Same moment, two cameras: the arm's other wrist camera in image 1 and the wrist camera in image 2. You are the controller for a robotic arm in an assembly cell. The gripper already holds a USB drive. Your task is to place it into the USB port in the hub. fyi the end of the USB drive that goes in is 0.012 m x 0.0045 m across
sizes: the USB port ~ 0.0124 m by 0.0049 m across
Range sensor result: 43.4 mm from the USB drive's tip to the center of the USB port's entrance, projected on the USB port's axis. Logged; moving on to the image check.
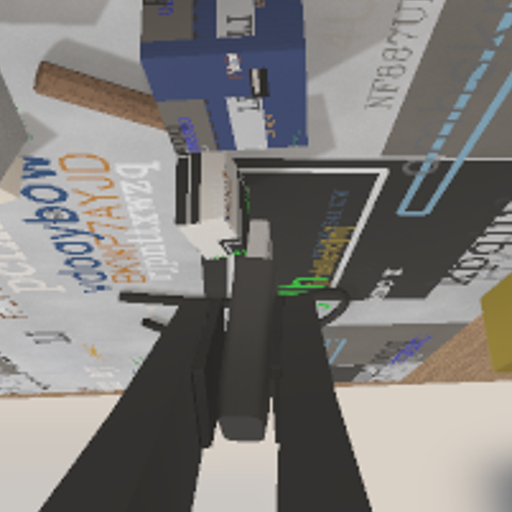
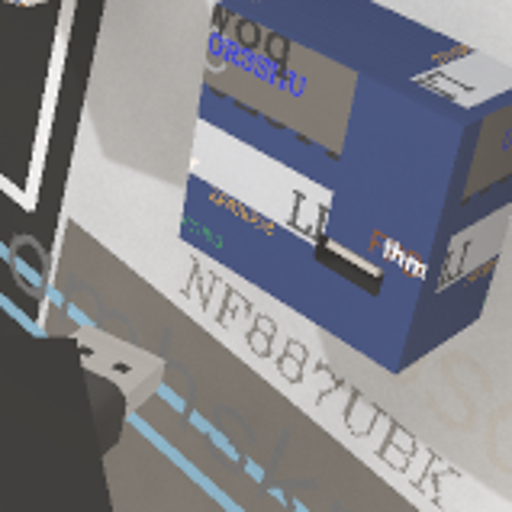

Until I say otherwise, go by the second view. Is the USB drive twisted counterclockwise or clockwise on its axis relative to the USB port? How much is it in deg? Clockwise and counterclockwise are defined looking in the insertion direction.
0 deg
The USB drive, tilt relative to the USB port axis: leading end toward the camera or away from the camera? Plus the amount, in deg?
away, 14 deg
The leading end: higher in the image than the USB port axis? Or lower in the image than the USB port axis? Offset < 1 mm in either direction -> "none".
higher
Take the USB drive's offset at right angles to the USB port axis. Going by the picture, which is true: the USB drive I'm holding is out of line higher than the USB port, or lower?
higher
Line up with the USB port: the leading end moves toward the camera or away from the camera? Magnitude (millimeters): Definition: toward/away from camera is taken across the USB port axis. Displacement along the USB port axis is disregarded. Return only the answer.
toward, 2 mm
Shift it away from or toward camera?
Toward
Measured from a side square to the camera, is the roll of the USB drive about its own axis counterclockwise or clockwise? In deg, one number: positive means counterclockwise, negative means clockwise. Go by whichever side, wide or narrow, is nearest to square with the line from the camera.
31
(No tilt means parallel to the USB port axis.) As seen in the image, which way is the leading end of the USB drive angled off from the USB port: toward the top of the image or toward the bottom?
top
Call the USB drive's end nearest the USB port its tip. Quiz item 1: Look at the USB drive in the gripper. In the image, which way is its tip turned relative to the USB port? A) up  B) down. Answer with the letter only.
A
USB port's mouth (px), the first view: (259, 83)
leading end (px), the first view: (261, 235)
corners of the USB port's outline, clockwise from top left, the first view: (247, 69), (266, 67), (269, 97), (252, 98)
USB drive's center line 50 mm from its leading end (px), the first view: (241, 428)
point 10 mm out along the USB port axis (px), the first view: (260, 114)
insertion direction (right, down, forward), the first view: [-0.06, -0.92, 0.39]
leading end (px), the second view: (122, 355)
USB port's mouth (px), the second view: (348, 264)
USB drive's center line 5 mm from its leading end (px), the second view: (103, 371)
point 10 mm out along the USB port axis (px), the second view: (306, 287)
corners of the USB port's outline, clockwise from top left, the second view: (319, 231), (385, 270), (377, 298), (313, 259)
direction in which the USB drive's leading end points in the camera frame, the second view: [0.54, -0.41, 0.73]
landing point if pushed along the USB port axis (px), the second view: (329, 246)
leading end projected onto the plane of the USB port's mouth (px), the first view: (256, 92)
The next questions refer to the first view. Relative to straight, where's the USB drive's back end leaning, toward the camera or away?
It's leaning toward the camera.
